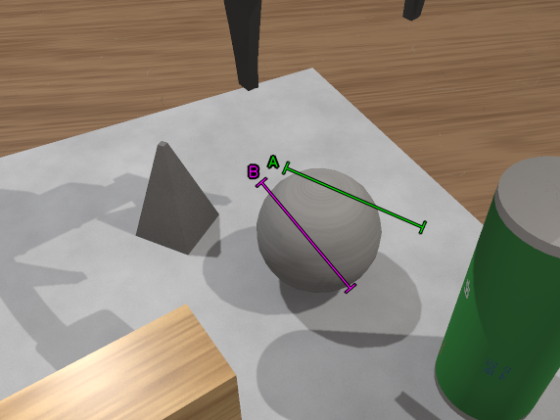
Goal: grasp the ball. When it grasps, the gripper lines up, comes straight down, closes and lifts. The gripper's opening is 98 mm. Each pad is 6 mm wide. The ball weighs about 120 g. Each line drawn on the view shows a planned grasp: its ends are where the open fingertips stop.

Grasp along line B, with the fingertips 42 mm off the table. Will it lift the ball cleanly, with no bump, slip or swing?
Yes
